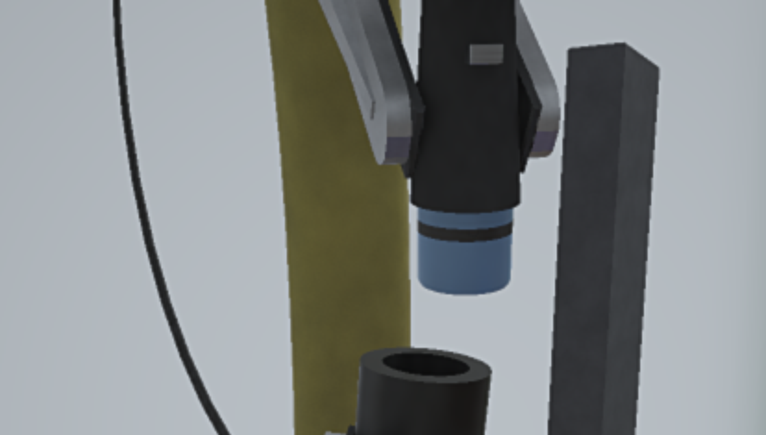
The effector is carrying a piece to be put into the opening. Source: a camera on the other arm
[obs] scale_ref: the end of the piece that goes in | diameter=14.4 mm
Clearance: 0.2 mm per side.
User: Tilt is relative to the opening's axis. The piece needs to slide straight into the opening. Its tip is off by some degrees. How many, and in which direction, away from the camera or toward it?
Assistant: 7 degrees, away from the camera.

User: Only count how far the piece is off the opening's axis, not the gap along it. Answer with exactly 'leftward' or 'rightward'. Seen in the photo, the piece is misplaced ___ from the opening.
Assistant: rightward

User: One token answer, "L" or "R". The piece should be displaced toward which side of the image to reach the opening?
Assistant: L

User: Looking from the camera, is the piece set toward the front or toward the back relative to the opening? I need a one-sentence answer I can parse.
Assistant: It is set toward the front.

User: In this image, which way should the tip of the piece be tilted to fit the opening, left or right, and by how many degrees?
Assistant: Left, 5 degrees

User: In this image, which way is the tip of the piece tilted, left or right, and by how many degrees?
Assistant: Right, 5 degrees
